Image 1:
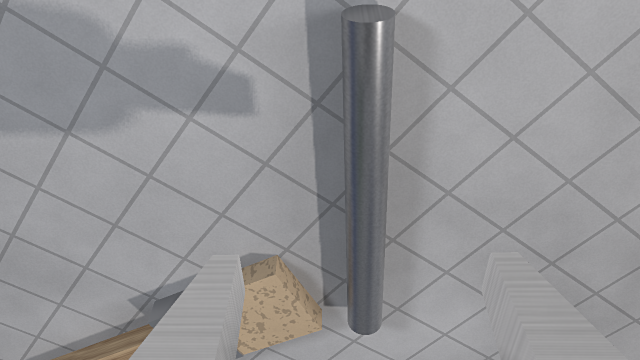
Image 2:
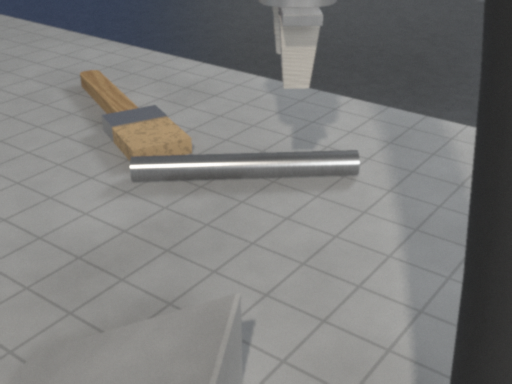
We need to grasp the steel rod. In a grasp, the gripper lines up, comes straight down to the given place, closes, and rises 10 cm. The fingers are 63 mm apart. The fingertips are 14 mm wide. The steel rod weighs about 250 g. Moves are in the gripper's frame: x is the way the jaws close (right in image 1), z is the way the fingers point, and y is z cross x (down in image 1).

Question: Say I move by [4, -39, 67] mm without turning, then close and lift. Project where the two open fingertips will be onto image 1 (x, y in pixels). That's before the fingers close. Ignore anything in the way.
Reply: [267, 32] and [465, 28]

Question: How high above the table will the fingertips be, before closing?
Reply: 6 mm

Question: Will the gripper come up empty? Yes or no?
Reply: No
